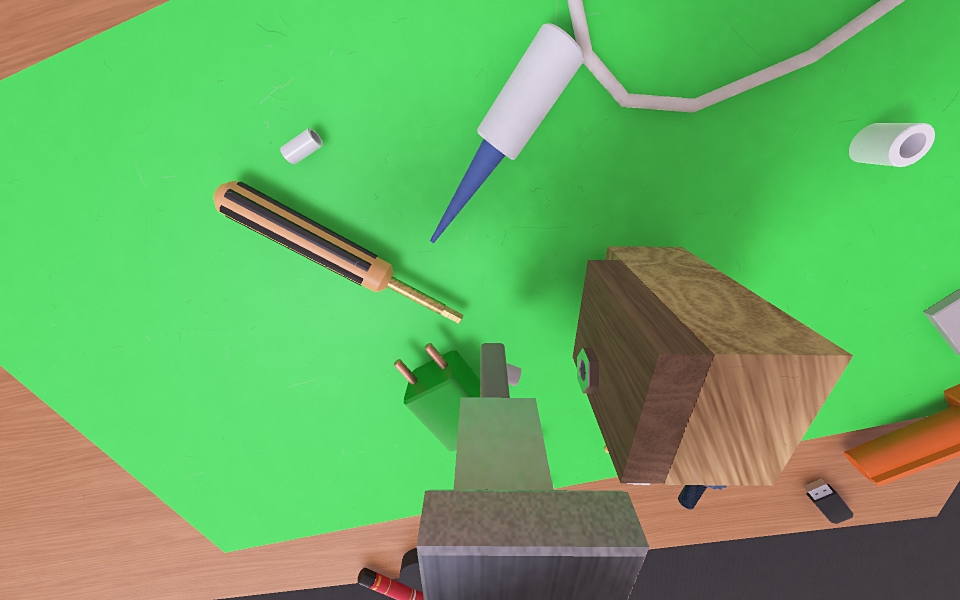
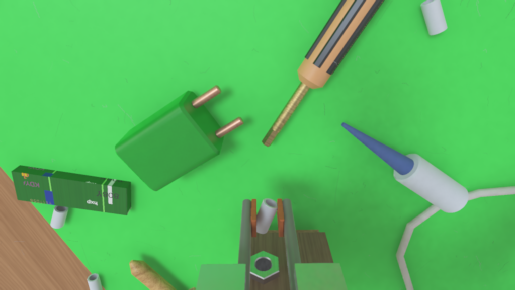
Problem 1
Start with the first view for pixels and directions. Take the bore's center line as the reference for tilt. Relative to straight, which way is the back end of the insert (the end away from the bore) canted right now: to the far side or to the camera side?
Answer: Camera side
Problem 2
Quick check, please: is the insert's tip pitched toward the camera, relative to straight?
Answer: No
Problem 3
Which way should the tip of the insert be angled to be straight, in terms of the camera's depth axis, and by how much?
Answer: Toward the camera, 11°
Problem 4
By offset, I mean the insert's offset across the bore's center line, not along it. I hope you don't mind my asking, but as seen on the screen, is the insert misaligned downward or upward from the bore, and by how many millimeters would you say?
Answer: Downward, 2.6 mm
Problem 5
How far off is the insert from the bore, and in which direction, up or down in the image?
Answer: 2.6 mm down
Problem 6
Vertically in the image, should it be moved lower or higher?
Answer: Higher
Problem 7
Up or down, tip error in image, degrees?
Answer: Down 18°
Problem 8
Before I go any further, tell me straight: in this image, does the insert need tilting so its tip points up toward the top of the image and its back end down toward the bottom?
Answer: Yes
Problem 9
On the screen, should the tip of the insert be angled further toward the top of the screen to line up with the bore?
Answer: Yes
